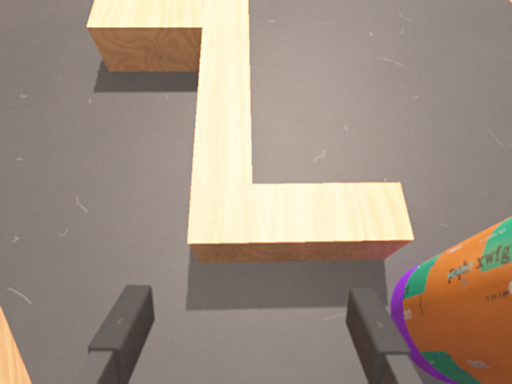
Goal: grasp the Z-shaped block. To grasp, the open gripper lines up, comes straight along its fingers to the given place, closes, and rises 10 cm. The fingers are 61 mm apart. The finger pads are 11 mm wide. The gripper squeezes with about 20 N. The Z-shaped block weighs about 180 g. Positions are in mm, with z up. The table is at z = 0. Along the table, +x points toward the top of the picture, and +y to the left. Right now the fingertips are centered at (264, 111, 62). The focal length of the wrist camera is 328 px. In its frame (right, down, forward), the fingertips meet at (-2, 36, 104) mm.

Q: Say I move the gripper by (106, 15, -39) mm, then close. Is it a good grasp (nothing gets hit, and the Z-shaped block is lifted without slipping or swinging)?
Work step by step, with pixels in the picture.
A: Open fingertips: (171, 115) and (280, 117)
Their height above the table: 23 mm
Way in: clear.
The fingers overlap it by 22 mm from their tips.
Width at the pads: 28 mm
Once gripped, the pads press on it head-on.
Weight: about 180 g
Center of mass: (226, 116)
The pads can hold that.
Answer: Yes.
